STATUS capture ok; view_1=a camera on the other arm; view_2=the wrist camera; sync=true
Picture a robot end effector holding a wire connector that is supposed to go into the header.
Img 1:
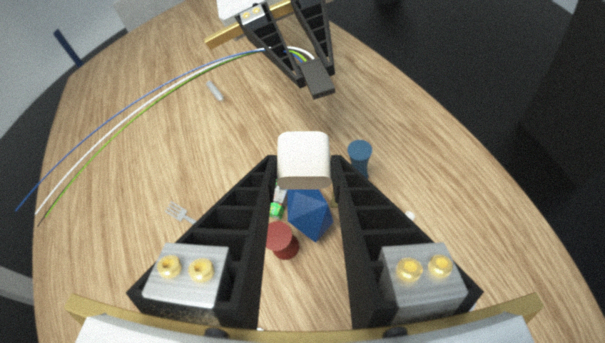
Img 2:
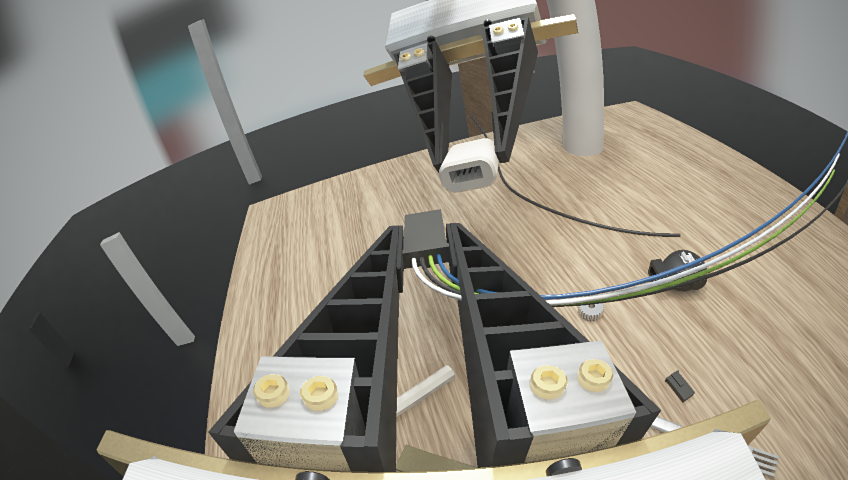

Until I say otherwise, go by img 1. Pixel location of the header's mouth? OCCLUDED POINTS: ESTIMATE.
(303, 137)
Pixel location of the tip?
(324, 93)
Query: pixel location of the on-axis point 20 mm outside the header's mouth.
(303, 105)
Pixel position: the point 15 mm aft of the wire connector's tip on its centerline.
(315, 75)
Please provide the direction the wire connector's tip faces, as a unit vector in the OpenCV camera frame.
[0.29, 0.86, -0.42]
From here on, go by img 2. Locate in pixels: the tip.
(424, 217)
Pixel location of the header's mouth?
(465, 174)
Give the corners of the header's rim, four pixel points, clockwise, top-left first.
(448, 172), (480, 165), (483, 177), (452, 184)
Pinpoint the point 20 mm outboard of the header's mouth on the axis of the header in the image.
(458, 197)
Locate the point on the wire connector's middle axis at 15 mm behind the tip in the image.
(425, 238)
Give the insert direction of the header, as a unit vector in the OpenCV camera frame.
[0.24, -0.56, 0.79]
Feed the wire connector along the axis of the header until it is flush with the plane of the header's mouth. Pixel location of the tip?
(440, 182)
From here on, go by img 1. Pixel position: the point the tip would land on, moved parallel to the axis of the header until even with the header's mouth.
(327, 138)
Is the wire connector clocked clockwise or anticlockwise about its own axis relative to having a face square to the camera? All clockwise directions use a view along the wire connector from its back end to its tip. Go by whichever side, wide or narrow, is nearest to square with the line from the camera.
Anticlockwise
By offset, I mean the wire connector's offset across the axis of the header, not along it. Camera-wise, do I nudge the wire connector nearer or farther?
nearer
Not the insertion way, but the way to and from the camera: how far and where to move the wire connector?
1.8 mm closer to the camera
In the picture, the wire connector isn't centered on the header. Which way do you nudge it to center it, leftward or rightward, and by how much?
Leftward, 11.5 mm
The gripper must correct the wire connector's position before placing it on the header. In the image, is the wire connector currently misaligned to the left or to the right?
To the right
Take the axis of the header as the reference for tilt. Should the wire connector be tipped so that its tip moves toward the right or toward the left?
Its tip should move toward the left.
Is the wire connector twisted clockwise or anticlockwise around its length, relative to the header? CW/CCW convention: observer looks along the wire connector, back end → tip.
Clockwise
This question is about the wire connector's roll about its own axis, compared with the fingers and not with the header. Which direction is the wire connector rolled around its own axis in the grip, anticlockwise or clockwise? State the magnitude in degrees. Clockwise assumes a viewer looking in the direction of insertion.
7° anticlockwise
